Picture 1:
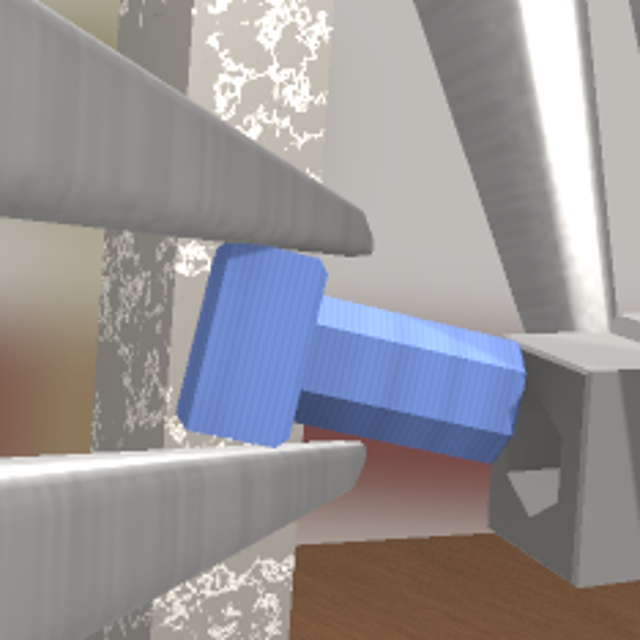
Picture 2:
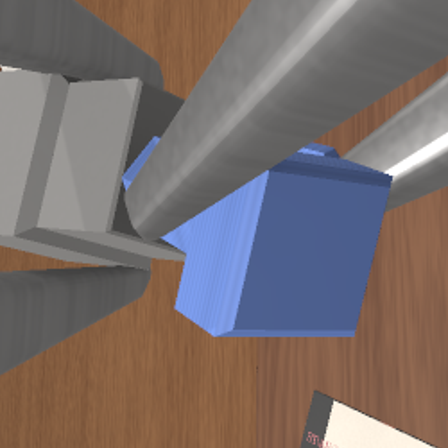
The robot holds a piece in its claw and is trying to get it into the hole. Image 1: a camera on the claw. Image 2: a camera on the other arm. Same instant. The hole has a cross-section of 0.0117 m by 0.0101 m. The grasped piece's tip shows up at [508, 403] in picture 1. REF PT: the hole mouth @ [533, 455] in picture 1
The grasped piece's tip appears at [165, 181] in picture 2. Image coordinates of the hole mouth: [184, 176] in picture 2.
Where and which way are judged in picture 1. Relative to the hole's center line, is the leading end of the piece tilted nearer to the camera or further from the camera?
nearer

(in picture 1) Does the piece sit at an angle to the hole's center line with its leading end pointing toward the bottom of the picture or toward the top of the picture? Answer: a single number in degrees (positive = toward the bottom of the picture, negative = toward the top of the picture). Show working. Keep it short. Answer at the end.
Leading end at [508, 403]
20 mm back along its center line: [290, 354]
If it were straight, that would be at [295, 415]
The difference has a component of 63.1 px toward the top of the picture
At about 11.69 px/mm, that's 63.1 / 11.69 = 5.4 mm
Its back end leans asin(5.4 / 20) = 16° that way, so its leading end points toward the bottom of the picture
Final answer: 16

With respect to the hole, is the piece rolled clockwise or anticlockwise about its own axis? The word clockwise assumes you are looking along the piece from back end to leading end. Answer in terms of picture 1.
anticlockwise
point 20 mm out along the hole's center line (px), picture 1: [322, 472]
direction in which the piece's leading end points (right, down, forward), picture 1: [0.94, 0.23, 0.27]
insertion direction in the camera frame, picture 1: [0.87, -0.02, 0.50]
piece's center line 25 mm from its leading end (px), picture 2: [294, 245]
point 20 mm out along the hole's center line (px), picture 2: [321, 179]
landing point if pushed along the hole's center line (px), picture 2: [153, 181]
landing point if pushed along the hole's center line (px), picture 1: [527, 402]

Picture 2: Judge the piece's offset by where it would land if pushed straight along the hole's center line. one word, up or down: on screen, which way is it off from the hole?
down

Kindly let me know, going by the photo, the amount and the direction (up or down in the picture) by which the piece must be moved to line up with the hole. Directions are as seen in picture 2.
Up, 0.7 mm
